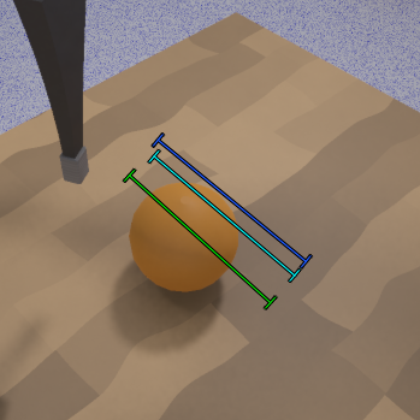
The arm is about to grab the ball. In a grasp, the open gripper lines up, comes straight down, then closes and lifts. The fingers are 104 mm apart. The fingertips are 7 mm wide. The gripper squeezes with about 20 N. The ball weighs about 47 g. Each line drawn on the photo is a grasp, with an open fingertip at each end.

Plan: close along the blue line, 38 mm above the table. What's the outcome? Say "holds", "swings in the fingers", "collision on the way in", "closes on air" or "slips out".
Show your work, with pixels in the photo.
Open fingertips: (158, 140) and (305, 261)
Way in: clear.
The fingers overlap it by 1 mm from their tips.
They meet a corner or a slope.
That's too steep for friction to hold.
Answer: slips out
